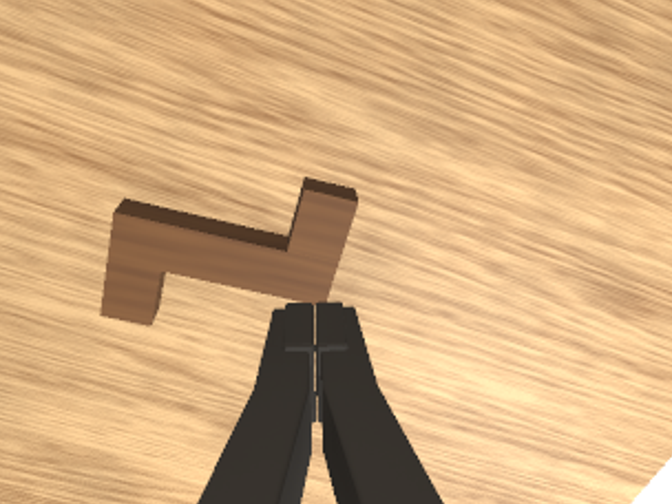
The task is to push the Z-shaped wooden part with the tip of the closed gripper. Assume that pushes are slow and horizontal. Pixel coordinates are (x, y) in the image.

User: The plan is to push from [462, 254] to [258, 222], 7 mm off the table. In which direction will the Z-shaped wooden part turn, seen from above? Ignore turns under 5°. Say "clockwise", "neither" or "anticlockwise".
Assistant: anticlockwise

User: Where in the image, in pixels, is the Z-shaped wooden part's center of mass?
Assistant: [225, 253]

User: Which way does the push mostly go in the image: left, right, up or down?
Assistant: left
